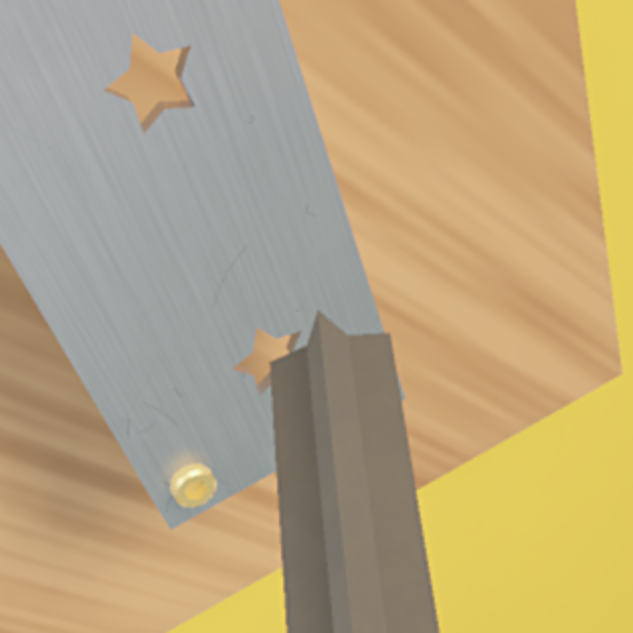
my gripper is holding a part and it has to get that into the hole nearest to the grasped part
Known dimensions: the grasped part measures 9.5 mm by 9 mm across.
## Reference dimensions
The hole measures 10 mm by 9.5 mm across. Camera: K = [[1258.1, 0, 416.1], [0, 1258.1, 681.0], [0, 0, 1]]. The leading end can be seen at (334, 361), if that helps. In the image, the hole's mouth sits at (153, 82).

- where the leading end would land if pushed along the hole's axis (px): (118, 95)
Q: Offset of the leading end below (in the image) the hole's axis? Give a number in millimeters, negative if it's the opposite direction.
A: 0.5
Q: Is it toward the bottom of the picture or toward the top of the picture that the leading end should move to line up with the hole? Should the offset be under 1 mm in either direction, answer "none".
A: none
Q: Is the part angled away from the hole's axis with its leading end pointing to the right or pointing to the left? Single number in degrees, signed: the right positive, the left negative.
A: 21
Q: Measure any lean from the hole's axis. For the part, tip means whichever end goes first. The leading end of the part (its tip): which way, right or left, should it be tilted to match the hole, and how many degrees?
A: Left, 21°
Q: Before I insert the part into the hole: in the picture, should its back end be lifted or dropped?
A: Lifted
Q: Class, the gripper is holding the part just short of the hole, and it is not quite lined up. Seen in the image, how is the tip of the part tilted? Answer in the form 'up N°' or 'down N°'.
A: up 2°
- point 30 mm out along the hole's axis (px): (269, 216)
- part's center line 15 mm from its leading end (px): (349, 492)
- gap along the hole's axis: 51.6 mm
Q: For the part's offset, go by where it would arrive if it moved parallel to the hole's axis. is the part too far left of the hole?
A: yes
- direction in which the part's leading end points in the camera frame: [-0.11, -0.77, 0.63]
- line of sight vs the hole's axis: 28 degrees
